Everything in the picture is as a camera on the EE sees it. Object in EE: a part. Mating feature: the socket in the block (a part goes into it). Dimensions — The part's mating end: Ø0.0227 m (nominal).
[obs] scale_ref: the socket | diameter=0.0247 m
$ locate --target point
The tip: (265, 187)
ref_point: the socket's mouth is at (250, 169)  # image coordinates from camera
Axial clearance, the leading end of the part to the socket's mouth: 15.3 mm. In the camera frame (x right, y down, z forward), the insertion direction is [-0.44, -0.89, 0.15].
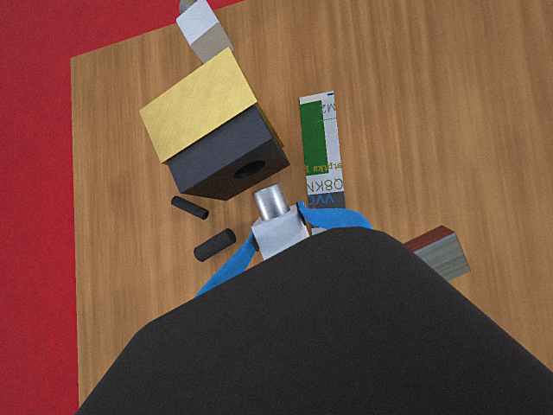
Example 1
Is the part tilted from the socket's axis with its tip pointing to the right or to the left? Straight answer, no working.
right
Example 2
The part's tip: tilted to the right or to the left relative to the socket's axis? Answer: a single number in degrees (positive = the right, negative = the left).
6
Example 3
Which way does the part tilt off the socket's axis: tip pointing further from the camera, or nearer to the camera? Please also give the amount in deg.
nearer, 16 deg
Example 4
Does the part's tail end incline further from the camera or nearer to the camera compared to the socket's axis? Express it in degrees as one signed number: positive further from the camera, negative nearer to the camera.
16
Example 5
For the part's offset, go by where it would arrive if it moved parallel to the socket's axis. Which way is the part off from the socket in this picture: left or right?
right
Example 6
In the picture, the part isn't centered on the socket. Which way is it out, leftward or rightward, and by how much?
Rightward, 4.7 mm
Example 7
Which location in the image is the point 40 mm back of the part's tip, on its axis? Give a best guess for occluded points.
(284, 237)
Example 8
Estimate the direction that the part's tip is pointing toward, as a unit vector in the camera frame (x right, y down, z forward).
[-0.34, -0.93, -0.14]
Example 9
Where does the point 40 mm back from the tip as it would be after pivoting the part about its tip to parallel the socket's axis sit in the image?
(290, 237)
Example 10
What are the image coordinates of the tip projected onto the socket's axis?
(259, 188)
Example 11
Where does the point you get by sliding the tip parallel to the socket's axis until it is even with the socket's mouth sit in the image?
(256, 169)
